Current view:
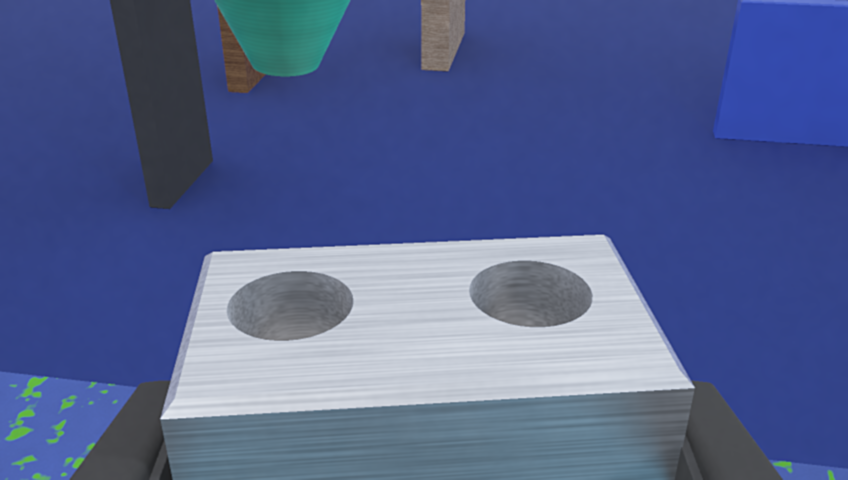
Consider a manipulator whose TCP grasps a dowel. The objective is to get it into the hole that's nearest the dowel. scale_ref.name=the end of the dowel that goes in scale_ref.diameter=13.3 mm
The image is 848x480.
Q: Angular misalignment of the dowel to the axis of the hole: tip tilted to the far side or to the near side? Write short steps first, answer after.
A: If it were straight, the dowel would be seen about 73° from end-on
It's seen about 70° from end-on
Its tail end leans 73 - 70 = 3° to the near side, so its tip points to the far side
Answer: Far side
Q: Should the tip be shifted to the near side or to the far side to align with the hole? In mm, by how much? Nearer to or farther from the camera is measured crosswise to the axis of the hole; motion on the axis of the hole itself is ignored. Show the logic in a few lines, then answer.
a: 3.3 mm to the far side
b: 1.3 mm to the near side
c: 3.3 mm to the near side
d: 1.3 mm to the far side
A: Tip at (285, 64), hole at (290, 303)
Gap along the axis ≈ 27.2 mm
Pushed straight in, it lands at (307, 319)
Its miss has a component of 17.5 px to the near side
Scale that way ≈ 5.27 px/mm
Offset = 17.5 / 5.27 = 3.3 mm
Answer: a
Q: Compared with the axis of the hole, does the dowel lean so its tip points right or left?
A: Left
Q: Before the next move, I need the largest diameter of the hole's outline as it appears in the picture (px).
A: 127
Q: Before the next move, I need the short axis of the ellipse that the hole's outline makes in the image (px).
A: 69
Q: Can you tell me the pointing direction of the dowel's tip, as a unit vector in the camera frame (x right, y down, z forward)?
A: [-0.05, 0.84, 0.54]
